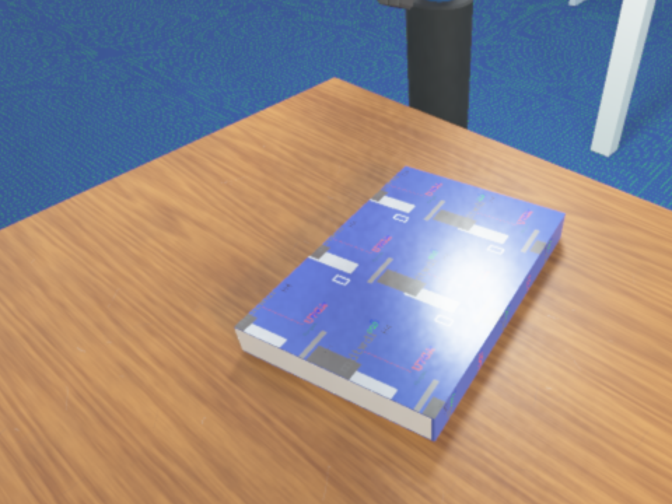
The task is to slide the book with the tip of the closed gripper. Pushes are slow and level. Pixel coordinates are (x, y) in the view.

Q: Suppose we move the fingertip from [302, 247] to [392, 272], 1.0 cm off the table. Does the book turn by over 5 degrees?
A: No.
